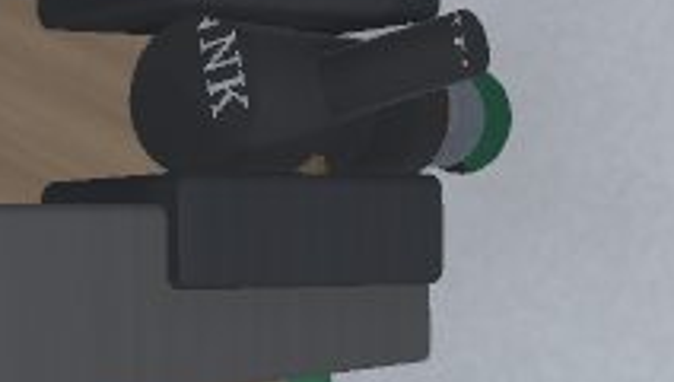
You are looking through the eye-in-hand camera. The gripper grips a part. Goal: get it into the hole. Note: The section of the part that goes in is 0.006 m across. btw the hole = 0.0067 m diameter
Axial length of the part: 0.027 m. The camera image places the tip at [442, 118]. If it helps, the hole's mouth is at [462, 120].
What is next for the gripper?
It's lined up and straight, so slide it straight in.
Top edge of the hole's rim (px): [468, 65]
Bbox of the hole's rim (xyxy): [414, 66, 511, 174]
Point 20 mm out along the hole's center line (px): [289, 106]
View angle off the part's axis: 29 degrees
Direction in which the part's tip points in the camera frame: [0.63, -0.06, 0.77]
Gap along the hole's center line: 0.2 cm
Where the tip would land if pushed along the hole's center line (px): [460, 120]
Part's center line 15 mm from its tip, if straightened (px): [313, 108]
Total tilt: 0 degrees
